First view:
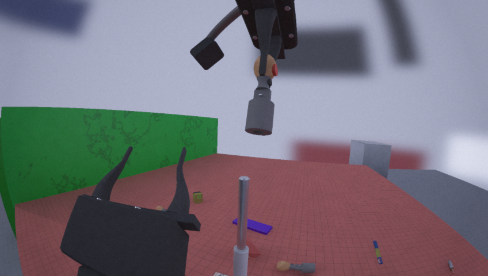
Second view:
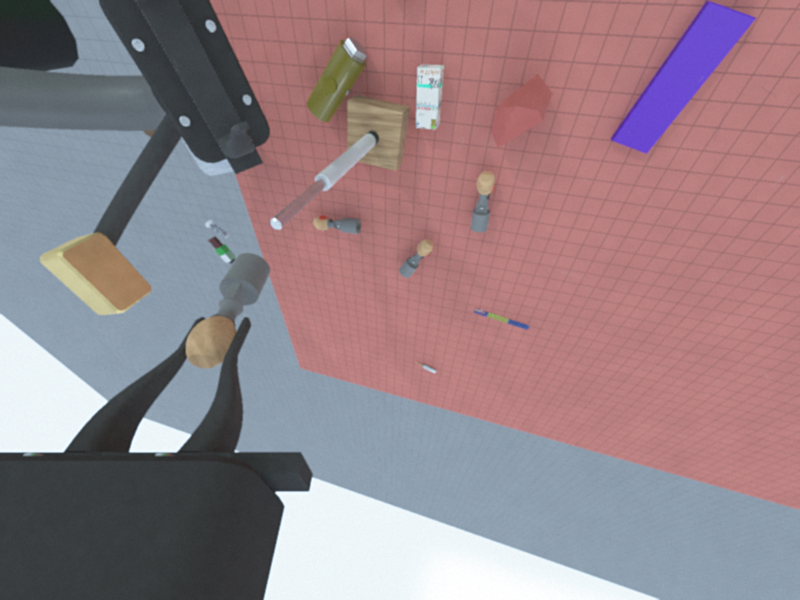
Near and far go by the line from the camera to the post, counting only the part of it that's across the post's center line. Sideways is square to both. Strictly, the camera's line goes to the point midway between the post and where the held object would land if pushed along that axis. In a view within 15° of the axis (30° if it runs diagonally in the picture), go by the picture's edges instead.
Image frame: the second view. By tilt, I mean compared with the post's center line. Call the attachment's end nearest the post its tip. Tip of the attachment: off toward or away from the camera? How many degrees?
Away, 12°

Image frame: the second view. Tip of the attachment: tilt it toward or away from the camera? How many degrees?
Toward, 12°

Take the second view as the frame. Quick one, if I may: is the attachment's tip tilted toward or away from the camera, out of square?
Away

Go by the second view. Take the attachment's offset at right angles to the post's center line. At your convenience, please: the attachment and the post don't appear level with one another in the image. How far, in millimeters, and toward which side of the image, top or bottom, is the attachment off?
Toward the bottom, 8 mm

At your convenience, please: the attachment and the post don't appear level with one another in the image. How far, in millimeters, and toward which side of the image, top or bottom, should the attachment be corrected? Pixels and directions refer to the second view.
Toward the top, 8 mm

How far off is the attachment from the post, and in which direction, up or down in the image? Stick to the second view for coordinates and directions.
8 mm down

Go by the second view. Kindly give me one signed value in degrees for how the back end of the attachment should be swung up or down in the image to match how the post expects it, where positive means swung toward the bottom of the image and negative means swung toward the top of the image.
-11°

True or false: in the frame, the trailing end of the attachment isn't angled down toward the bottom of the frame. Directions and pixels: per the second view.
False
